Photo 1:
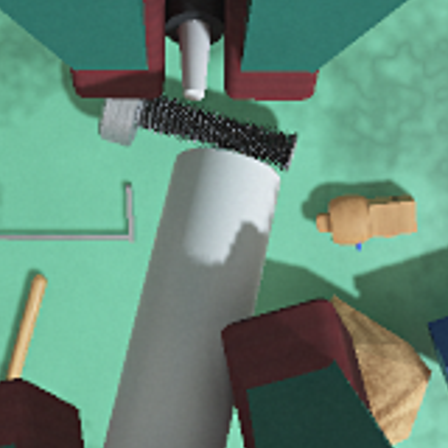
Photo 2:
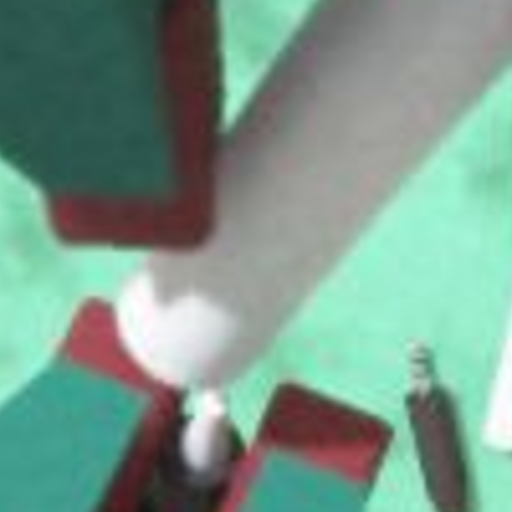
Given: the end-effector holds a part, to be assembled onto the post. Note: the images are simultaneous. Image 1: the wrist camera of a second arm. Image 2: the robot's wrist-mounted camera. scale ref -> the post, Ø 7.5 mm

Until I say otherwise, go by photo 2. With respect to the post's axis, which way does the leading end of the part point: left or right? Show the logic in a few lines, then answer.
Leading end at (189, 323)
30 mm back along its center line: (358, 100)
If it were straight, that would be at (243, 81)
The difference has a component of 116.5 px right
At about 16.85 px/mm, that's 116.5 / 16.85 = 6.9 mm
Its back end leans asin(6.9 / 30) = 13° that way, so its leading end points left
So: left
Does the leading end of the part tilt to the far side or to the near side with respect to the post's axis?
near side
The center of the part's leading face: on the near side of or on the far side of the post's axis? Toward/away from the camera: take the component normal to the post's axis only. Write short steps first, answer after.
Photo 2: leading end at (189, 323), post at (216, 402)
Photo 1: leading end at (228, 170), post at (193, 95)
Let g be the gap along the axis, d the offset away from photo 2's camera, and s the offset to the right in photo 2
s ≈ -3.4 mm
In photo 2 it looks 5.1 mm out along the axis: 0.45 g + 0.89 d + 0.03 s = 5.1
In photo 1 it looks 7.7 mm out along the axis: 0.85 g + 0.52 d + 0.1 s = 7.7
Solving: g = 8.5 mm, d = 1.5 mm
So: far side
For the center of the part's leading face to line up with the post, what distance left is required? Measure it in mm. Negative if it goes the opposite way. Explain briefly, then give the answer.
Leading end at (189, 323), post at (216, 402)
Gap along the axis ≈ 8.5 mm
Pushed straight on, it lands at (178, 374)
Its miss has a component of 43.2 px left
Scale that way ≈ 12.85 px/mm
Offset = 43.2 / 12.85 = 3.4 mm
So: -3.4
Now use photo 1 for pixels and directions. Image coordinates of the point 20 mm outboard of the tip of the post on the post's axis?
(193, 270)
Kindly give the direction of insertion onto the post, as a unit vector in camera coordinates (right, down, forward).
[-0.04, -0.83, 0.56]
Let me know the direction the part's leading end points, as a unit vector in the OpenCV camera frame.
[0.19, -0.85, 0.49]
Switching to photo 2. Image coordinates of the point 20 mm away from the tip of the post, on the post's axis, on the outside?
(250, 274)
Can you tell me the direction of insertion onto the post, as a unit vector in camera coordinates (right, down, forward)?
[-0.28, 0.57, 0.77]
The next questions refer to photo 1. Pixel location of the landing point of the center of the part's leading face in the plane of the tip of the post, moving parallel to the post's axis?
(227, 99)
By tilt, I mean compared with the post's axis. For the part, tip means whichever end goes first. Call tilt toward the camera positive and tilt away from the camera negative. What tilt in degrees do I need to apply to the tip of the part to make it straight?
-5°
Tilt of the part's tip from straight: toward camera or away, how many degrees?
Toward, 5°
